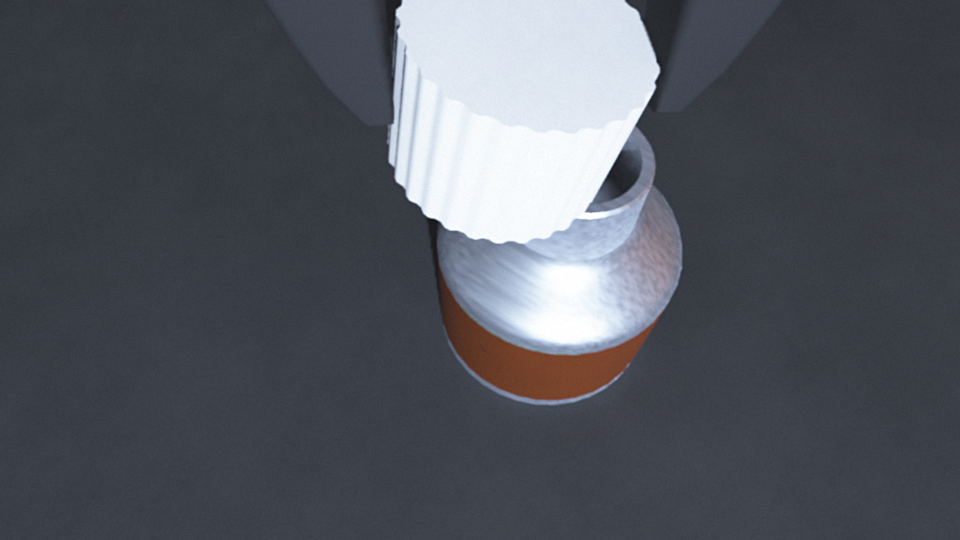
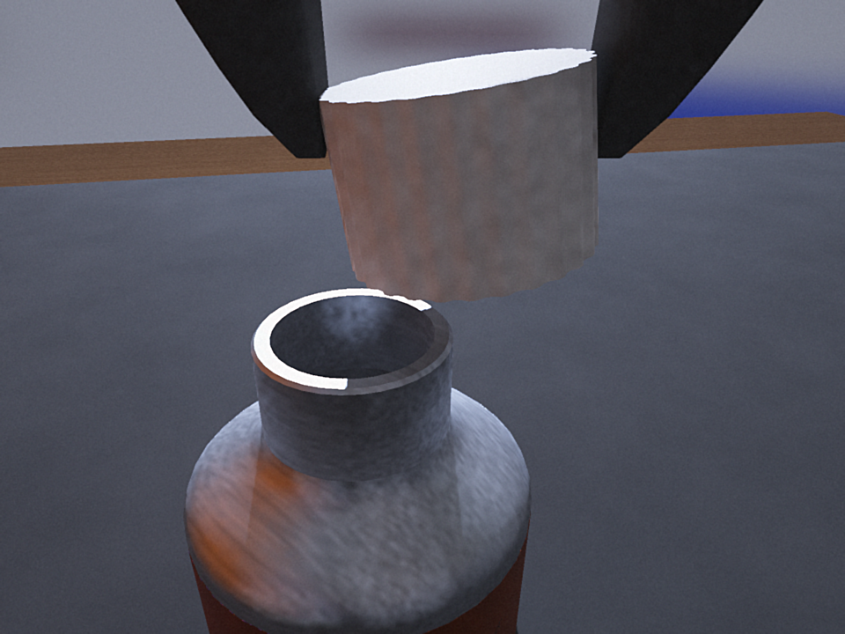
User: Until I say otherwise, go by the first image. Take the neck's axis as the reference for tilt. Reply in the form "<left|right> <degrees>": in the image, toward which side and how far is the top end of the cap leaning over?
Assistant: right 9

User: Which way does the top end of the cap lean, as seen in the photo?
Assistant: Right

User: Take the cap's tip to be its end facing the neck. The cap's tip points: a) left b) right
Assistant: a

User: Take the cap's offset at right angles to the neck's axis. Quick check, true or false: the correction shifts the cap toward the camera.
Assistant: False

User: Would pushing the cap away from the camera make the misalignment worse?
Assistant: No

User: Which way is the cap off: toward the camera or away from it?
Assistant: Toward the camera, 13 mm.

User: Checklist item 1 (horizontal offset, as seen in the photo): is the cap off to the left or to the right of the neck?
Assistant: Left
